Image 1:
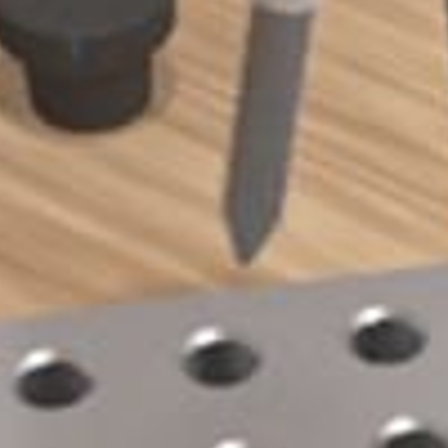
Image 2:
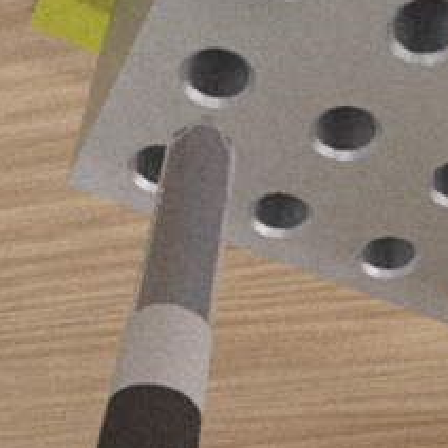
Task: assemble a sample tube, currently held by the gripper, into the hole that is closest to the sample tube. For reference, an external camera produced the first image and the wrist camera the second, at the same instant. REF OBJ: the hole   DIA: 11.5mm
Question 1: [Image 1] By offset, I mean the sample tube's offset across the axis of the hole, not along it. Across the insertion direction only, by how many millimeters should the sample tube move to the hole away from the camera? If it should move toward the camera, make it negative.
-3 mm
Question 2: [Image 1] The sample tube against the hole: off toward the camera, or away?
away
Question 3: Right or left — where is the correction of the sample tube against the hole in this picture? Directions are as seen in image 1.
Left
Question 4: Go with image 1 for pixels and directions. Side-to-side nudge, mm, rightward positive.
-5 mm
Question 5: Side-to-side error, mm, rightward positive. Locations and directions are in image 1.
5 mm
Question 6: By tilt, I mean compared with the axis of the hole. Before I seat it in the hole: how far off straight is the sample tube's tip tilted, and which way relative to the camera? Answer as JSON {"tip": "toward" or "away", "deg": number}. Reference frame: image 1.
{"tip": "toward", "deg": 6}
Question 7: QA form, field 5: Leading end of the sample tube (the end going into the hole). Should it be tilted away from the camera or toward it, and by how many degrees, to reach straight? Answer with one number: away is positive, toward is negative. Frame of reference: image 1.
6°
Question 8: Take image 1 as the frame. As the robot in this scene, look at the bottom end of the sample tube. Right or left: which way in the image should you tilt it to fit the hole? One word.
right
